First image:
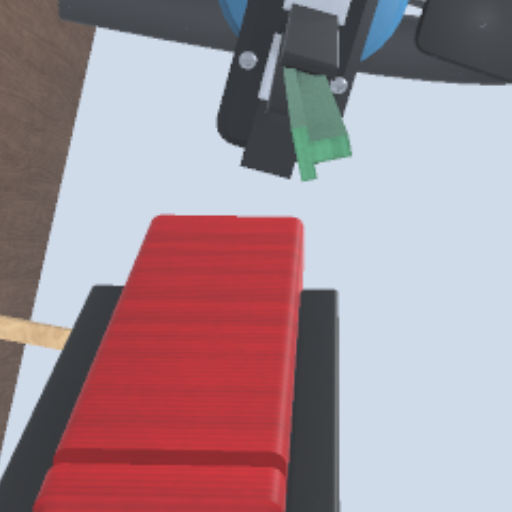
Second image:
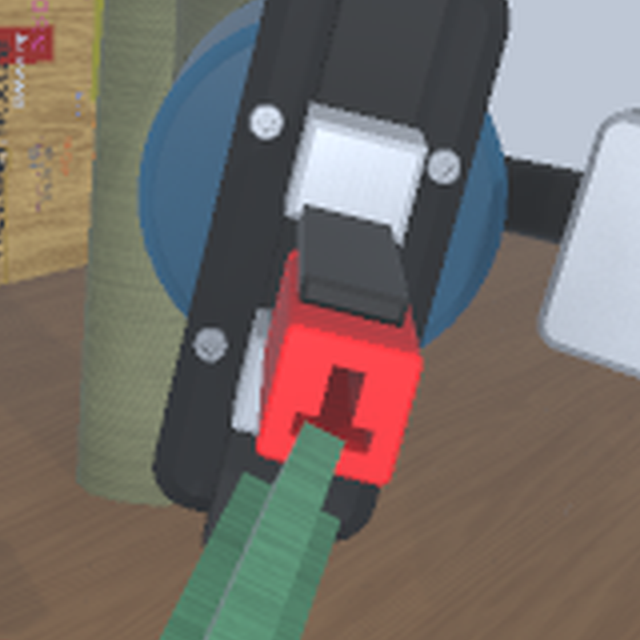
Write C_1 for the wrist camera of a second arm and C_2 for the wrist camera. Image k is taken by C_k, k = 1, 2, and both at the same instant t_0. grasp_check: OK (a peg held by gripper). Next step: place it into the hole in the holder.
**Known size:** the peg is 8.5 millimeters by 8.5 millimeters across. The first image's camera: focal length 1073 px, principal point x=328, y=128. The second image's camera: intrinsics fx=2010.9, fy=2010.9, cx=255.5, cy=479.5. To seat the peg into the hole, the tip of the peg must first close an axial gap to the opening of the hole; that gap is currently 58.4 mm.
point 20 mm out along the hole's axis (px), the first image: x=244, y=207
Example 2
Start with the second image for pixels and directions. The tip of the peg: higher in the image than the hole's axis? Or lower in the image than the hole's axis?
higher
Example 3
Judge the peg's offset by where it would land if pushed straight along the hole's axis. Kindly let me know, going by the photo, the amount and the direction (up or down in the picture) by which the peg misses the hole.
Up, 10.3 mm
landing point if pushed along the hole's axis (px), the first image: x=317, y=341
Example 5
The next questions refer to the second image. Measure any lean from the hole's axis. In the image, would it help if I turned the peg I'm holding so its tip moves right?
No
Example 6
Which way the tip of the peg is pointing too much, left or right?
It points too much to the right.
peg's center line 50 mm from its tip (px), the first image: x=309, y=97
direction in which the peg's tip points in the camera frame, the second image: [0.16, -0.32, 0.93]
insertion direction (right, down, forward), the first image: [-0.01, 0.31, -0.95]
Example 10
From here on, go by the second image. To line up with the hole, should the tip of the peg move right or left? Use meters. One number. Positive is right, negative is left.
0.0040
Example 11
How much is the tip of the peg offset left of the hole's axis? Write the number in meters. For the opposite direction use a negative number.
0.0040
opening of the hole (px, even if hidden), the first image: x=228, y=283
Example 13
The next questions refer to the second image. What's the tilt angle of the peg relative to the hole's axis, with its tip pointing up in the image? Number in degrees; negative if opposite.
2
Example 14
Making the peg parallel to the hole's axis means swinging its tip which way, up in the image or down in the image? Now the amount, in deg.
down, 2°
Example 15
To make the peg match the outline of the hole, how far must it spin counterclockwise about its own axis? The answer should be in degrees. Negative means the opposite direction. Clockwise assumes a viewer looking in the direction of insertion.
11
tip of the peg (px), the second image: x=302, y=475
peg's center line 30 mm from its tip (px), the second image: x=239, y=626
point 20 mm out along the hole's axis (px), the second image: x=342, y=461
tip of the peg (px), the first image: x=323, y=151
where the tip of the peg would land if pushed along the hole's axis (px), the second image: x=302, y=312
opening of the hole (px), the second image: x=338, y=407
